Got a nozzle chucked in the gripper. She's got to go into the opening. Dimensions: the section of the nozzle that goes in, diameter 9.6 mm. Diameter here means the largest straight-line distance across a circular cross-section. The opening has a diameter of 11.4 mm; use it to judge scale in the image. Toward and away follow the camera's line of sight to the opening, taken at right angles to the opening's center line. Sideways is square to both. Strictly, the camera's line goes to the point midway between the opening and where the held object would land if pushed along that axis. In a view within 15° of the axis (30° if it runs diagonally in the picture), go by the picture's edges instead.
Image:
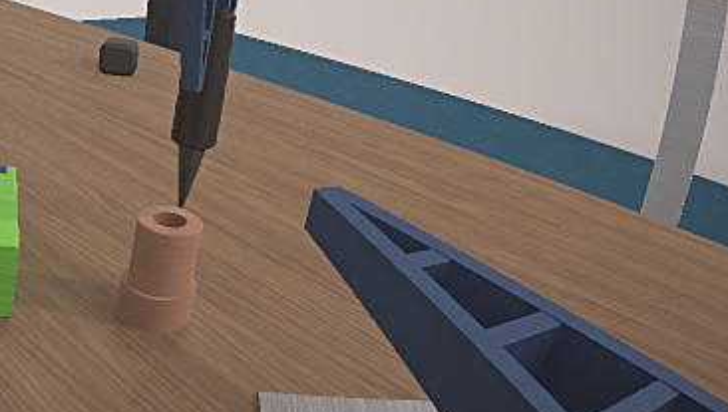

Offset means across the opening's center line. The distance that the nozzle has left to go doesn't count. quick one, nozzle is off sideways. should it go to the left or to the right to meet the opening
to the left

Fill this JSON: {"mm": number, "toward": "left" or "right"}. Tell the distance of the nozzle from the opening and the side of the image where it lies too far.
{"mm": 2.6, "toward": "right"}

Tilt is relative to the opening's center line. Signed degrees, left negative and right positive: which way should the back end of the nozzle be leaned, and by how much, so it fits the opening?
-1.6°
